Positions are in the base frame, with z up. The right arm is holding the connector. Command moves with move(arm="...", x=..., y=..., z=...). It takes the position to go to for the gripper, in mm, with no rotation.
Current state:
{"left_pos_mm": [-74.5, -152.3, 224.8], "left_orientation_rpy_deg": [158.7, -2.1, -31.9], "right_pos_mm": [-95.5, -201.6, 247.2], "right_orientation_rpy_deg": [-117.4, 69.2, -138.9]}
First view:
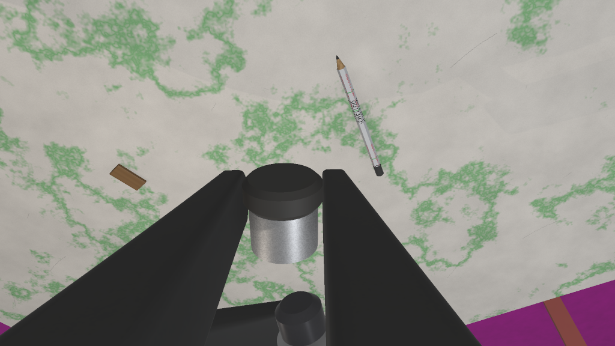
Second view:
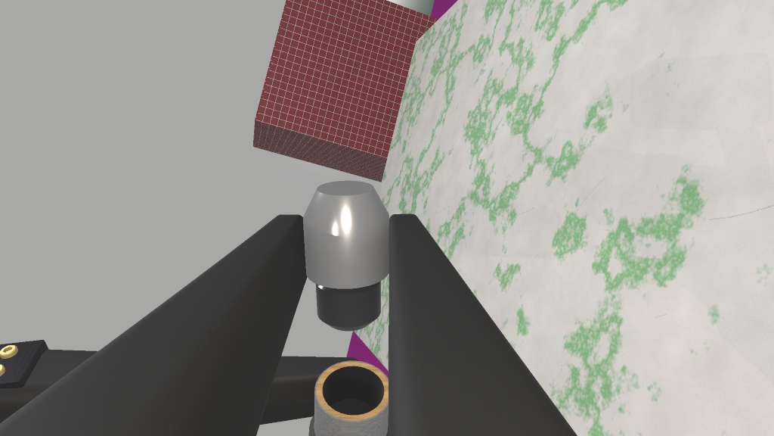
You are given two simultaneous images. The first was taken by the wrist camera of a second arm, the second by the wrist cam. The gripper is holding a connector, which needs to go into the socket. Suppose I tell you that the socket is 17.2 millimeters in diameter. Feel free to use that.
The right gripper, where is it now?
[-95.5, -201.6, 247.2]
